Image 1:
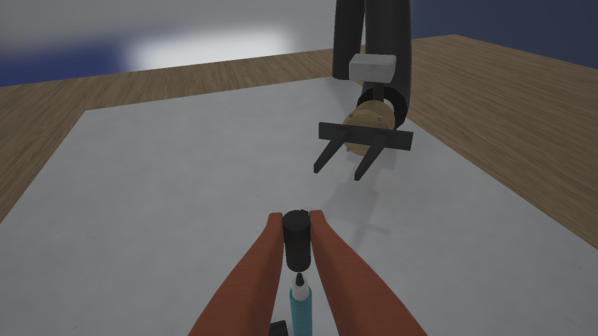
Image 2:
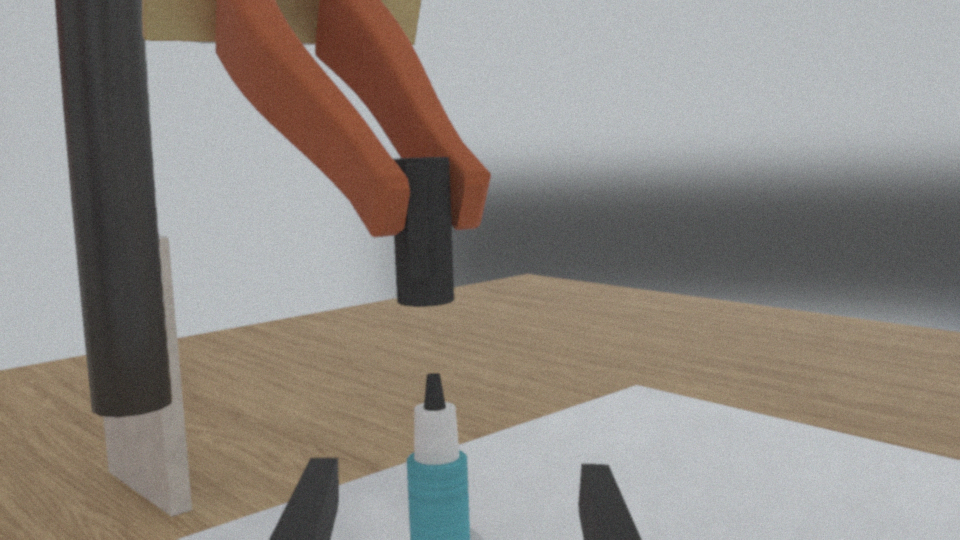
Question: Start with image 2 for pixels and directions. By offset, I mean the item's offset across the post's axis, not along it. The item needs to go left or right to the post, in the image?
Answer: Right

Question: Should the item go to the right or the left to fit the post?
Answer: It should go to the right.

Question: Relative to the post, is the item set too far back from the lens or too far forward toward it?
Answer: Too far back from the lens, 2.5 mm.
